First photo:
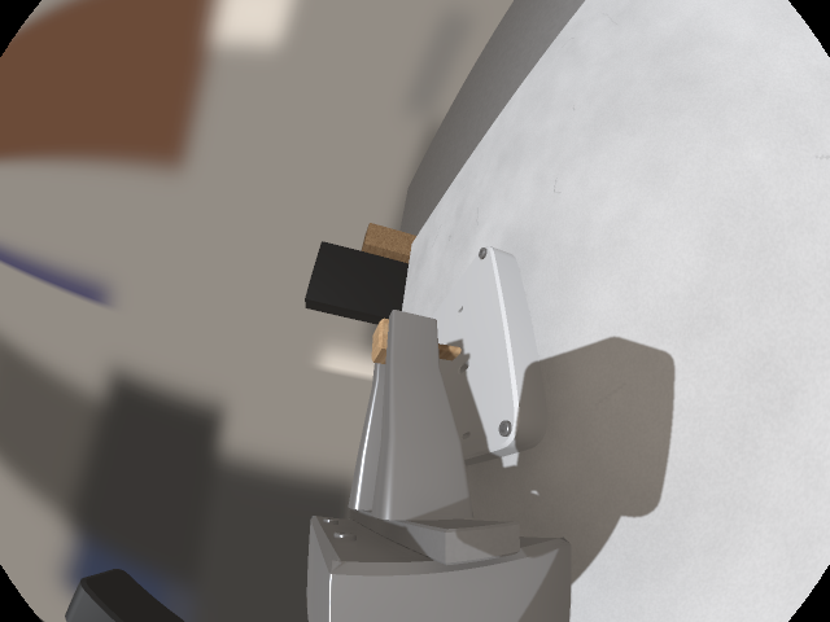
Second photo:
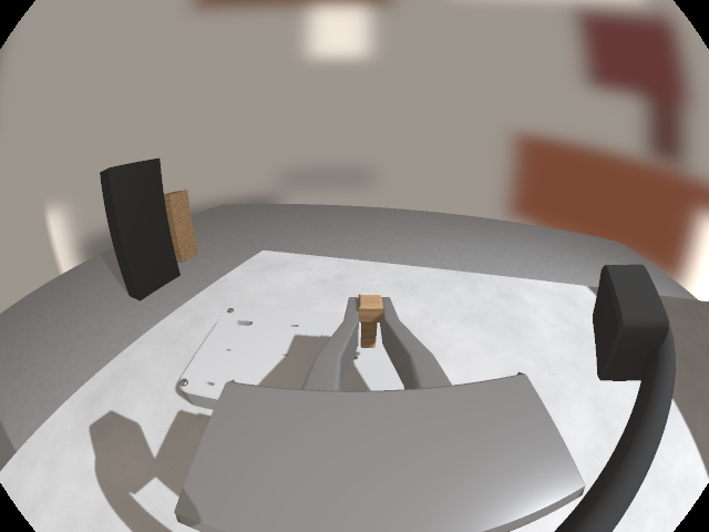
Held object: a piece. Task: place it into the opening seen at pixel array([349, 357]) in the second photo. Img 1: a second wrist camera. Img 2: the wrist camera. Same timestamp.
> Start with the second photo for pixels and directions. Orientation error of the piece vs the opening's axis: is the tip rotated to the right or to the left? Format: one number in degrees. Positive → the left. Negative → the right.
0.6
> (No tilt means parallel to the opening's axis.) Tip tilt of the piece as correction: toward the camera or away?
As correction, the tip should be tilted 2.1° toward the camera.
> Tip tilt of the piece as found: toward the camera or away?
As found, the tip is tilted 2.1° away from the camera.
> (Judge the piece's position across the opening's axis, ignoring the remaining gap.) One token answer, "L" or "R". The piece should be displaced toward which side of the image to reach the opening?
L
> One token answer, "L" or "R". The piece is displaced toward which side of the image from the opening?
R
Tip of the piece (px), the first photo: [456, 354]
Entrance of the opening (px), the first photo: [463, 367]
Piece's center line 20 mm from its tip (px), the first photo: [405, 345]
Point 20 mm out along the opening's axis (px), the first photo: [418, 359]
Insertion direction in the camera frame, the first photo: [0.94, 0.22, 0.26]
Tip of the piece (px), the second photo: [368, 346]
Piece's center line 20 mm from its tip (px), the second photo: [369, 318]
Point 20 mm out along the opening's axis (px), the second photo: [349, 329]
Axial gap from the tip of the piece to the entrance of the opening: 8.4 mm
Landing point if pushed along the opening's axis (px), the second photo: [367, 357]
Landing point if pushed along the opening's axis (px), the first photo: [475, 357]
